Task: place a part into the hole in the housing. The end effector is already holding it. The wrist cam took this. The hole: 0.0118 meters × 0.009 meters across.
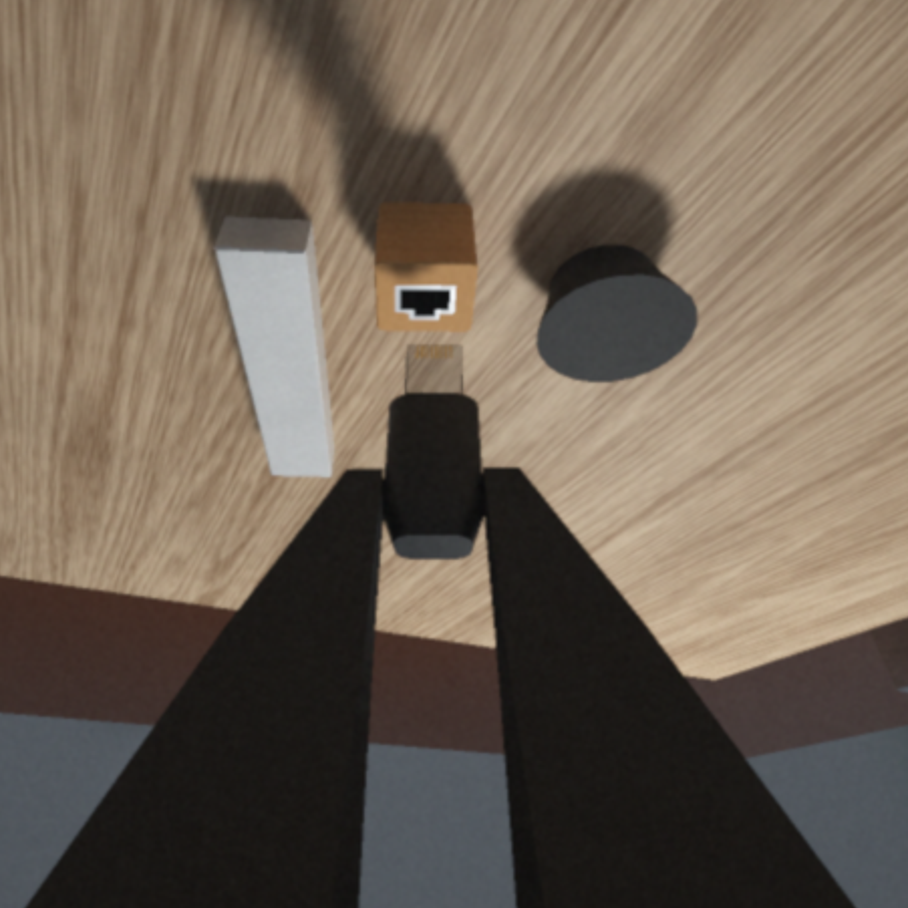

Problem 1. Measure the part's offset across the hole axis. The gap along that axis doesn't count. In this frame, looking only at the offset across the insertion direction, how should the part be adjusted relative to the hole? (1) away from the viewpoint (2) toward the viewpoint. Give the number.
2
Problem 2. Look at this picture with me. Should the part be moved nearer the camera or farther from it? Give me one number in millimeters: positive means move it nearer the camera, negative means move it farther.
+1.8 mm
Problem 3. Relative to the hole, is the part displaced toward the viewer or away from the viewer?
Away from the viewer
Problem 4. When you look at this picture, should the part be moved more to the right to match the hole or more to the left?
left
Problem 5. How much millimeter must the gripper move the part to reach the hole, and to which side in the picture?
2.0 mm to the left
